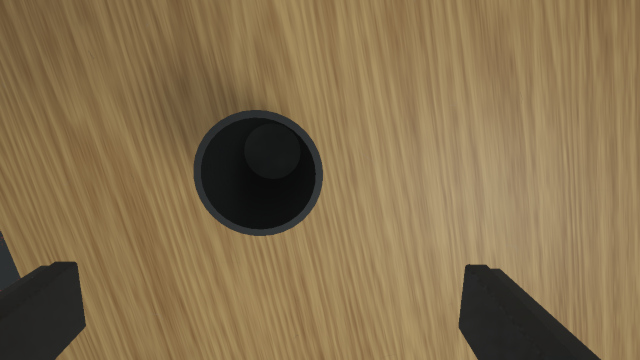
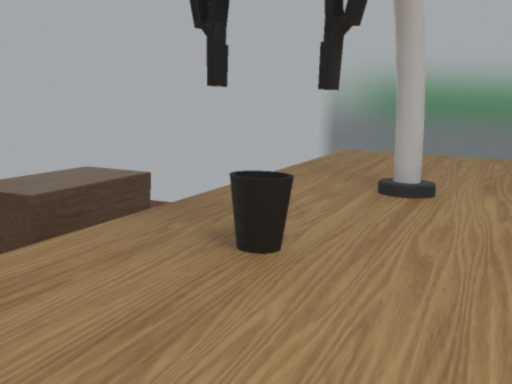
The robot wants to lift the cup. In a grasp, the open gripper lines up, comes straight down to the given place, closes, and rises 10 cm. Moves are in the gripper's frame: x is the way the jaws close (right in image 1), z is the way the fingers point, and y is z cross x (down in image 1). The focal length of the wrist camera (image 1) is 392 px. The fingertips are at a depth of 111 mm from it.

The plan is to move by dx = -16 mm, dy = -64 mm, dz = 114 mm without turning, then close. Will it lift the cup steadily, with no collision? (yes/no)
no
